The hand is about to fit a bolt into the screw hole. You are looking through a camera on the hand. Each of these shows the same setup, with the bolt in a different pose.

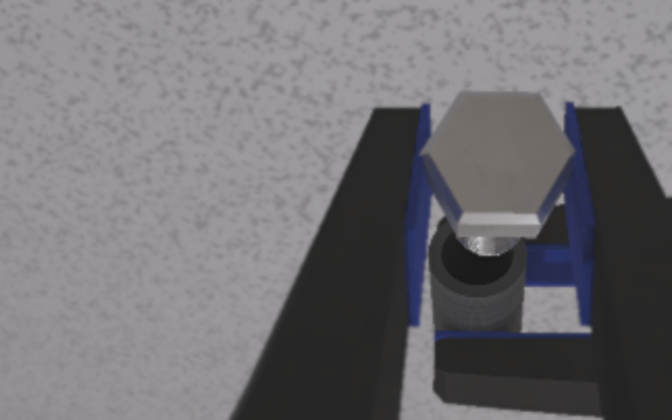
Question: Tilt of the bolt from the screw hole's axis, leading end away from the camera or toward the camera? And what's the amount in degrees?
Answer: 17° away

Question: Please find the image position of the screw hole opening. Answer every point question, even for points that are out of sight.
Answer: (477, 253)

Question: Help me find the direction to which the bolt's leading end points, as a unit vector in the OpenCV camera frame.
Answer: [-0.04, 0.42, 0.91]

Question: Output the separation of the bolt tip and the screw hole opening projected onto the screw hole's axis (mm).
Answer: 8.0

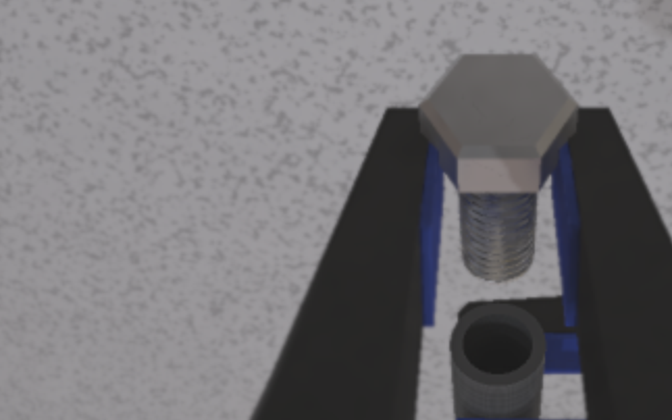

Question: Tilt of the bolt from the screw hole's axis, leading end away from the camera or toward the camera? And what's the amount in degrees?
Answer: 0°

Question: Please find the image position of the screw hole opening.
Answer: (497, 343)

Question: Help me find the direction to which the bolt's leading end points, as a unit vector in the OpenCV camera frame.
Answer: [0.01, 0.72, 0.70]

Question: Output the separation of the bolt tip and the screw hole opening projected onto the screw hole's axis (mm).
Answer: 20.8

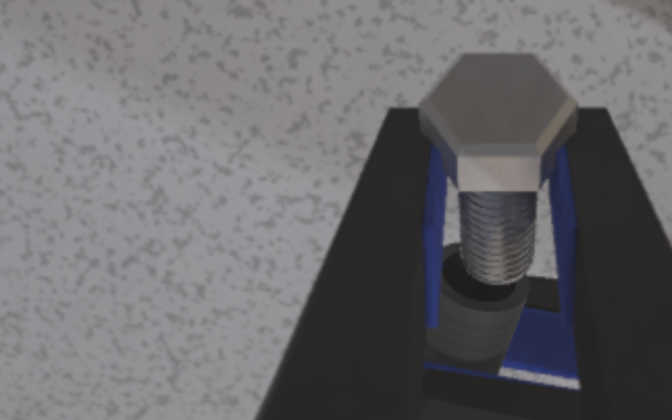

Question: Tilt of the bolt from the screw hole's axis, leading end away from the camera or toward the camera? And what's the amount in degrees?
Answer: 19° away

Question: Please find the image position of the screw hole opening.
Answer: (479, 275)

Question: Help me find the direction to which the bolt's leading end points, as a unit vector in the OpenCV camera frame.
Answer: [0.00, 0.72, 0.69]

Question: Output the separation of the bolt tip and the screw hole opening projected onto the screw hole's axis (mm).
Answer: 4.2

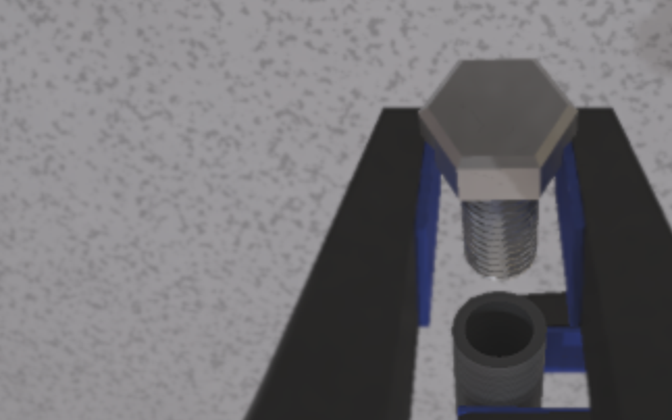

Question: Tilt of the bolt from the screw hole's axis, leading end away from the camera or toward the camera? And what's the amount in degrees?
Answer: 8° away

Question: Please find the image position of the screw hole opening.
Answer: (499, 328)

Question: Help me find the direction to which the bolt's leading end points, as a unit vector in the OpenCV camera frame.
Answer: [0.02, 0.68, 0.74]

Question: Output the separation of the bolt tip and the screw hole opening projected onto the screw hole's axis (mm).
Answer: 21.4

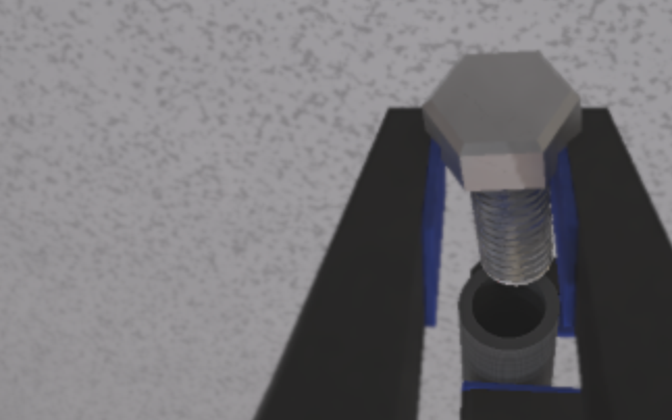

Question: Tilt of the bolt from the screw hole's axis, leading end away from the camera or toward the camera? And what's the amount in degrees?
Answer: 4° toward

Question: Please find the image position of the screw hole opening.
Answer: (508, 305)

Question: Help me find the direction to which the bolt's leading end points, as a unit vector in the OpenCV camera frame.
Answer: [0.08, 0.73, 0.68]

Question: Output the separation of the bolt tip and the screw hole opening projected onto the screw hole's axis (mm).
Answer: 10.0

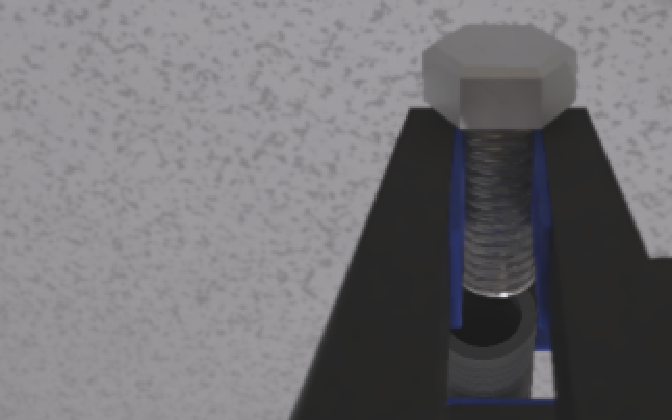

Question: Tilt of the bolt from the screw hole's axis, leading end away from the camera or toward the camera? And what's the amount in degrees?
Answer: 25° toward

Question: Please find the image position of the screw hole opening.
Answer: (483, 313)

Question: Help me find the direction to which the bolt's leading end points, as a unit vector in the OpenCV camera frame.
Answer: [-0.01, 0.95, 0.32]

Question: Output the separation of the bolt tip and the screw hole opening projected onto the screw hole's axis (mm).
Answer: 9.1

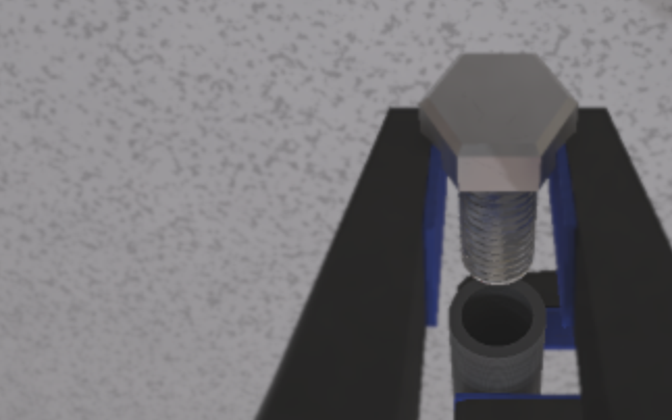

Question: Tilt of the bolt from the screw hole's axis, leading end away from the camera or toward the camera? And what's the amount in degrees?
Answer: 0°

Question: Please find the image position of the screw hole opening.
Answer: (497, 315)

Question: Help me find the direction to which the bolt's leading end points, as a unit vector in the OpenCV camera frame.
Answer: [0.00, 0.72, 0.69]

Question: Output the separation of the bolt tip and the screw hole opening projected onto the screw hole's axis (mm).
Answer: 15.6

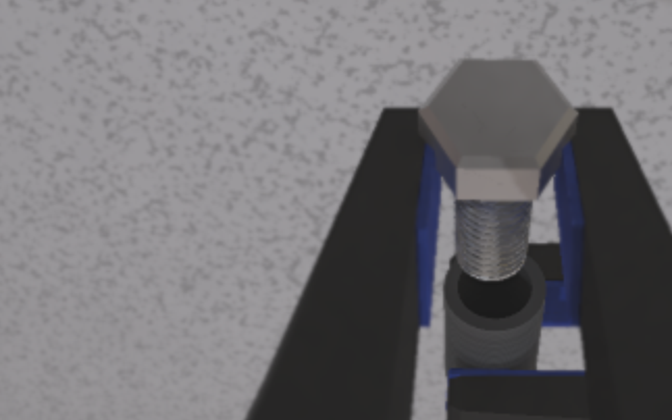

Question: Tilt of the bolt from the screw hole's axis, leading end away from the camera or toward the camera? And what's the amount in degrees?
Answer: 4° away

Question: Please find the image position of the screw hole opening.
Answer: (494, 286)

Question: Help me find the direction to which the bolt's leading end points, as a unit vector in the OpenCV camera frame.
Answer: [-0.02, 0.68, 0.74]

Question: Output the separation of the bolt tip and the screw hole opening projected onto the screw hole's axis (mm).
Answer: 6.8
